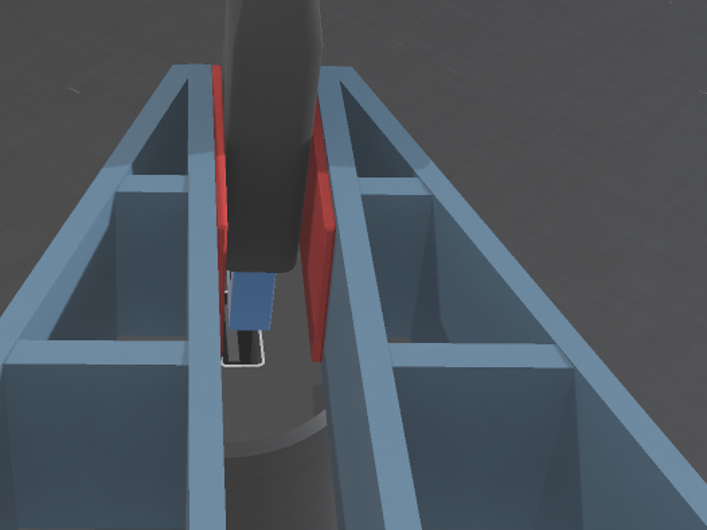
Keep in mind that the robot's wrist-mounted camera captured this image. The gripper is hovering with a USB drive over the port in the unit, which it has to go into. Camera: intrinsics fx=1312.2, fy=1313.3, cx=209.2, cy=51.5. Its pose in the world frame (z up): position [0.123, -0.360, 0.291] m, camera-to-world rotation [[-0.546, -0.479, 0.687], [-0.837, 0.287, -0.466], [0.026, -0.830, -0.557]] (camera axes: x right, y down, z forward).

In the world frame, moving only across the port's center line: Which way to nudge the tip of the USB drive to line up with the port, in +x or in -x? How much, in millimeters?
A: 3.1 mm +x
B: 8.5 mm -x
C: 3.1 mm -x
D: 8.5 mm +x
D
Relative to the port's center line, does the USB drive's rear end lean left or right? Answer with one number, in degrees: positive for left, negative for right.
-1
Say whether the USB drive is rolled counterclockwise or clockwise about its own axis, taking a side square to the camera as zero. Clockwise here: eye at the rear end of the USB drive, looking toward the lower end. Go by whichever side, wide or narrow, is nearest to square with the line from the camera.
counterclockwise
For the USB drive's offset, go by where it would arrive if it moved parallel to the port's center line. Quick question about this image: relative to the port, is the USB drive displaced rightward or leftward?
It's displaced rightward.
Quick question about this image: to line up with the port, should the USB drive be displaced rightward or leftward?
It should be displaced leftward.
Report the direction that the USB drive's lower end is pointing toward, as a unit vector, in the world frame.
[0.07, -0.02, -1.00]
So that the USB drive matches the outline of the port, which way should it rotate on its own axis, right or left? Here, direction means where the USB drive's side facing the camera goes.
right
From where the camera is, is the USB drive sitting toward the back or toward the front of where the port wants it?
front
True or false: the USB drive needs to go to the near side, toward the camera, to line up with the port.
False
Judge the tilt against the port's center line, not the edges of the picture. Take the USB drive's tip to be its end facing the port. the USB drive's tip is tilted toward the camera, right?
no
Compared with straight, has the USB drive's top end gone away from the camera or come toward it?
Toward
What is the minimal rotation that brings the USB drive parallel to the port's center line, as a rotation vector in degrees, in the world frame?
[1, 4, 0]
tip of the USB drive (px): [247, 289]
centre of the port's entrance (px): [239, 327]
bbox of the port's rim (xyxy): [217, 292, 262, 365]
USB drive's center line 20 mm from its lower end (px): [259, 157]
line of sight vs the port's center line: 44°
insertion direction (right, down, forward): [-0.03, 0.83, 0.56]
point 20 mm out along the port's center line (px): [245, 205]
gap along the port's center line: 16.2 mm
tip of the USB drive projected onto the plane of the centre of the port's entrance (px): [241, 389]
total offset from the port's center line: 10.0 mm
